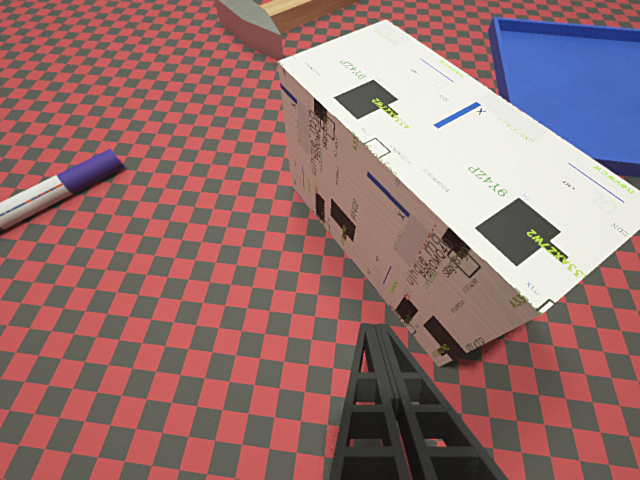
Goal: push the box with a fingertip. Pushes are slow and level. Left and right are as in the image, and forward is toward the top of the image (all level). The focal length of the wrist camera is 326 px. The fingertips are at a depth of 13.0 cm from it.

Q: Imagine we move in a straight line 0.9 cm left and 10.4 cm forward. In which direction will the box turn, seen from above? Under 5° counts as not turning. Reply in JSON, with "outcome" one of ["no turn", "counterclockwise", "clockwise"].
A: {"outcome": "clockwise"}

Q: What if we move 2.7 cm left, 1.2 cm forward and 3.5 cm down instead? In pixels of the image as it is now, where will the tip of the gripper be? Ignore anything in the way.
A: (309, 326)
